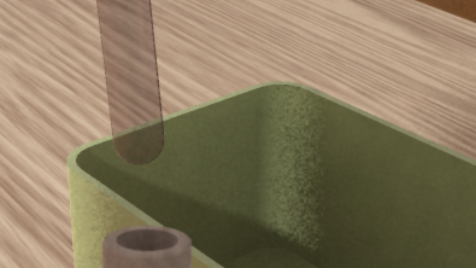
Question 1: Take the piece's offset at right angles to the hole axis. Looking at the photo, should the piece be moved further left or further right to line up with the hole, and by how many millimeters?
Further right, 1 mm

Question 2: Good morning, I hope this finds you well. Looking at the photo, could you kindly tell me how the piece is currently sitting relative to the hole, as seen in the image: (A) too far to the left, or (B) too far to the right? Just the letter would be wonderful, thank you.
A

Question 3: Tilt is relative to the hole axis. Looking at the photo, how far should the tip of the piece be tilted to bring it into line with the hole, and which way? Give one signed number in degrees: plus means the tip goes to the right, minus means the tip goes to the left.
-6°

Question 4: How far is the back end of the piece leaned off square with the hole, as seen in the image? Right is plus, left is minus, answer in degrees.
-6°

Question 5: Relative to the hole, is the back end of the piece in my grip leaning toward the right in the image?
No

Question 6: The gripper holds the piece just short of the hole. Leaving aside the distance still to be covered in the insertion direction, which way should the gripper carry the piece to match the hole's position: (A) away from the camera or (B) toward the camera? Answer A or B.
B
